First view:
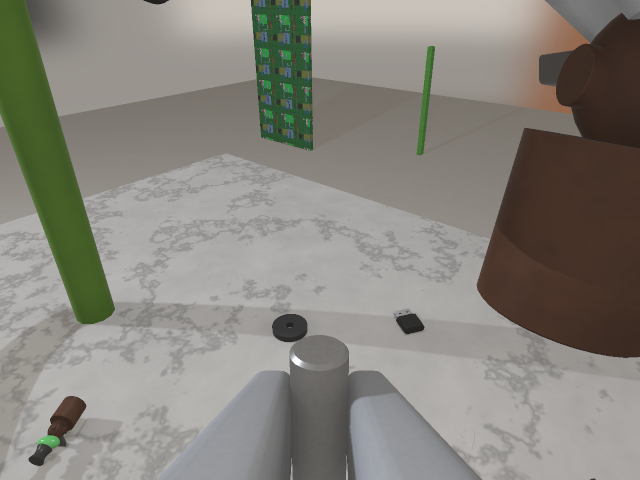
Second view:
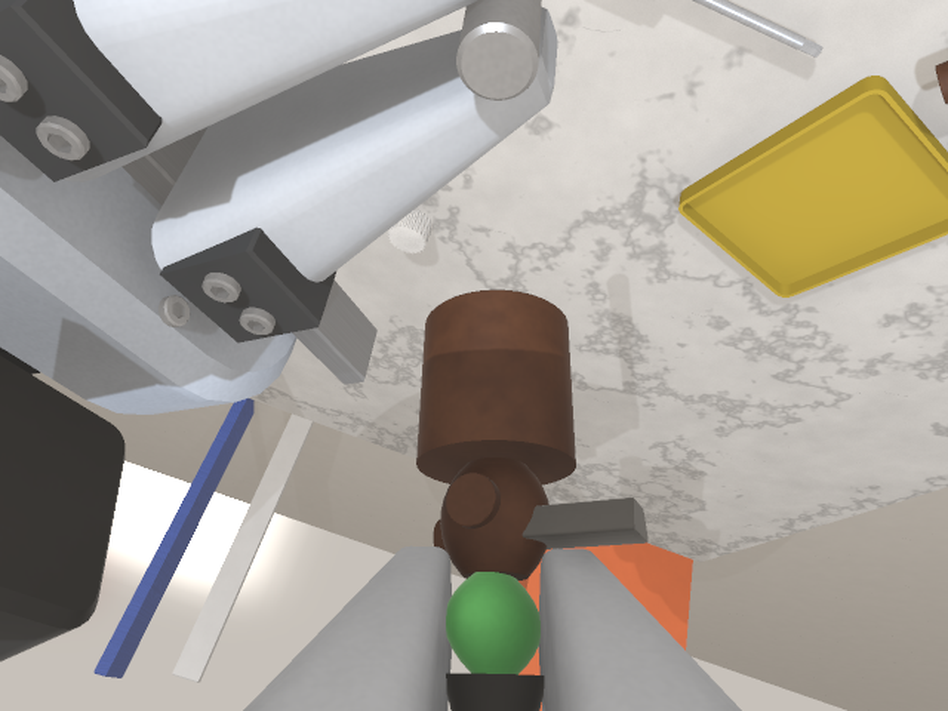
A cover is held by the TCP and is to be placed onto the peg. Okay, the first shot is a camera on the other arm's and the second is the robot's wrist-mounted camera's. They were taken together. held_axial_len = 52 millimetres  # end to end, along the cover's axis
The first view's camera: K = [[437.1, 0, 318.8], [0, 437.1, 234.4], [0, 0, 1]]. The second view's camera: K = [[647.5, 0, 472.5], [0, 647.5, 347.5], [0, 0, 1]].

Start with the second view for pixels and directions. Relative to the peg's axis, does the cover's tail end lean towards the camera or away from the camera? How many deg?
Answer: Away, 8°

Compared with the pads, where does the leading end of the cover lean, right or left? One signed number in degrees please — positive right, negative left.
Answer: 0

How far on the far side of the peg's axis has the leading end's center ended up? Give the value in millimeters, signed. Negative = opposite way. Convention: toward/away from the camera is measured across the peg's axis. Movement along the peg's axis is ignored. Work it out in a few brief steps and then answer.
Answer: The second view: leading end at (496, 327), peg at (496, 66)
The first view: leading end at (559, 310), peg at (319, 348)
Let g be the gap along the axis, d the offset away from the second view's camera, and s the offset to the right in the second view
s ≈ 3.0 mm
In the second view it looks 31.7 mm out along the axis: 0.5 g + 0.86 d - 0.03 s = 31.7
In the first view it looks 4.4 mm out along the axis: 0.83 g - 0.24 d + 0.49 s = 4.4
Solving: g = 12.2 mm, d = 29.9 mm
Answer: 29.9

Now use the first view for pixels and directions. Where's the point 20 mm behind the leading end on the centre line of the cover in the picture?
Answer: (625, 137)

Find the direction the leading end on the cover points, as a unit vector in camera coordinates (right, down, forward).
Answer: [-0.16, 0.94, 0.32]

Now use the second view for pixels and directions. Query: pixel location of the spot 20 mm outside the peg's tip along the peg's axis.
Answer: (482, 188)

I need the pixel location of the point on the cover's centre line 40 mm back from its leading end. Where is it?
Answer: (495, 659)

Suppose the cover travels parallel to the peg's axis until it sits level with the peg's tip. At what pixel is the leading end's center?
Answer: (502, 261)

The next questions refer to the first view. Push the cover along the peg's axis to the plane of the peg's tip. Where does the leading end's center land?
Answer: (542, 396)

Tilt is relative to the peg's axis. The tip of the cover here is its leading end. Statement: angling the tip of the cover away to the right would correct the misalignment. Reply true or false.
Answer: true

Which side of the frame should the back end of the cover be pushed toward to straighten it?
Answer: Left

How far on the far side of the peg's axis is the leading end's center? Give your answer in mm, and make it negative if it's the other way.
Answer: -2.6
